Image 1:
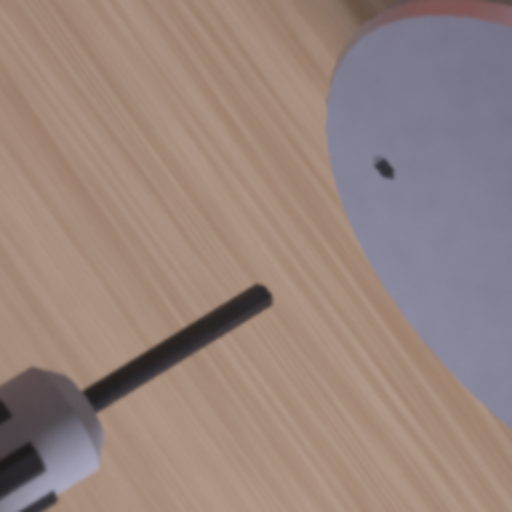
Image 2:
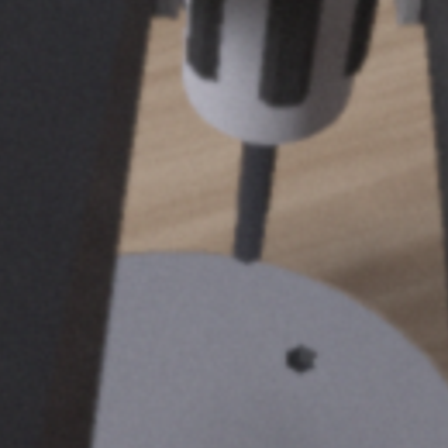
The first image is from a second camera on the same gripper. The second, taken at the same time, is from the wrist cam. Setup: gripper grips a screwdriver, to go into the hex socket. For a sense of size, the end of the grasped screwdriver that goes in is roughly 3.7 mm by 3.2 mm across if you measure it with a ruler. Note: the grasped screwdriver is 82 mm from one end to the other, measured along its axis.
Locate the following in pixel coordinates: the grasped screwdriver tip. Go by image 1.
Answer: [265, 293]
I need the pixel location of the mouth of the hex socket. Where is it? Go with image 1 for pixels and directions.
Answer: [383, 167]
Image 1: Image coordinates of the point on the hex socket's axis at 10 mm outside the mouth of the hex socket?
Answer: [324, 207]
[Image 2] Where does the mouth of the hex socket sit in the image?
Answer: [301, 359]
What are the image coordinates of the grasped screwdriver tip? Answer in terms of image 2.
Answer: [247, 252]
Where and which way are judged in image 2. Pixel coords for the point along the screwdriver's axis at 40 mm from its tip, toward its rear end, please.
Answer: [273, 32]
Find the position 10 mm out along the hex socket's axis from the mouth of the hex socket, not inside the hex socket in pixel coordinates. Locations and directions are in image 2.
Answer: [303, 320]
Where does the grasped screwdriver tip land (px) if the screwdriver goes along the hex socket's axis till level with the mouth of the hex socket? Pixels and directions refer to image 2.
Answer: [247, 344]
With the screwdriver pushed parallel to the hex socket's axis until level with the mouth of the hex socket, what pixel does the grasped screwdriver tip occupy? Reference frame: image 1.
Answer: [393, 205]
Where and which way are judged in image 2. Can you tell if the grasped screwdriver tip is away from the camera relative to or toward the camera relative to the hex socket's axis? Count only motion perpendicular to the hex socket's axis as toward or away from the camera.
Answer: away
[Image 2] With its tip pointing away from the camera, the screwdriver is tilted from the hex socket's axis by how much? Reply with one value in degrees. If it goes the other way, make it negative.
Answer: 1
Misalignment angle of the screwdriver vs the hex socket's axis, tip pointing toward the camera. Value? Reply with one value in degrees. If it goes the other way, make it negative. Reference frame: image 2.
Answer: -1
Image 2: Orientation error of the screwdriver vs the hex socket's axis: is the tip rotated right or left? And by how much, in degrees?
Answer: left, 4 deg
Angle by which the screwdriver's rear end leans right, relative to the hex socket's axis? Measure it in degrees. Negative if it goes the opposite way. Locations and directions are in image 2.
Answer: 4
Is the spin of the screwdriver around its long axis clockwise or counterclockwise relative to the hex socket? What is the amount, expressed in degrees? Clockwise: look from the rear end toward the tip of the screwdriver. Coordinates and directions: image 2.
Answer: Can't tell exactly from this view: probably between 23 deg clockwise and 7 deg counterclockwise. A closer look or another angle would help.
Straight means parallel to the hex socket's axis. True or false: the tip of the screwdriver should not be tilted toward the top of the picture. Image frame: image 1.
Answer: False
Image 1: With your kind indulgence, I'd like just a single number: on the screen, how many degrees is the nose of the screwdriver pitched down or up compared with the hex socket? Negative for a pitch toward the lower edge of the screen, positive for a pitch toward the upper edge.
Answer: -3°
